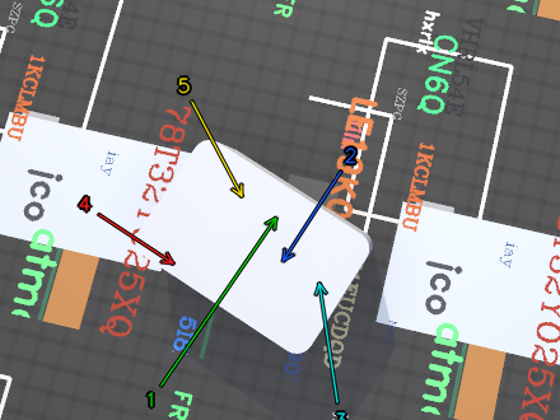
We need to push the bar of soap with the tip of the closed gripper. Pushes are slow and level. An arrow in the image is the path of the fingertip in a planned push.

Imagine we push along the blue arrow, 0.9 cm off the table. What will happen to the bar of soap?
It slides, and turns clockwise by about 25° (seen from above).
